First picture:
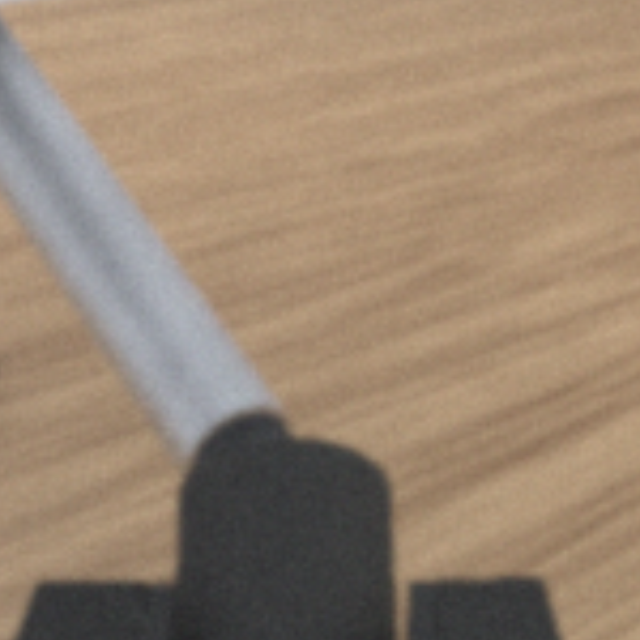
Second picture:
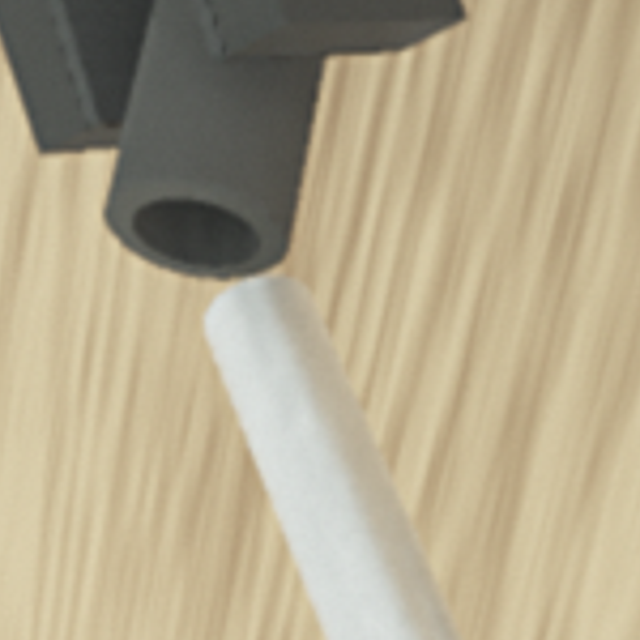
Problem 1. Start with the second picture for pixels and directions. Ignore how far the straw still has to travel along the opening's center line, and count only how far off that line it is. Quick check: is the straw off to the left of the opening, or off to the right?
It's off to the right.

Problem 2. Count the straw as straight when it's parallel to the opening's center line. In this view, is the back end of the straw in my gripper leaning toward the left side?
No

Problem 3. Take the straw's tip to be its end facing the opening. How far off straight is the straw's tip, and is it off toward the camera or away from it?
17°, away from the camera

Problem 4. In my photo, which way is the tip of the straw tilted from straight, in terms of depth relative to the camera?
Away from the camera

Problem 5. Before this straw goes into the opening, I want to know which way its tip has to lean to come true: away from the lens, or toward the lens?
Toward the lens
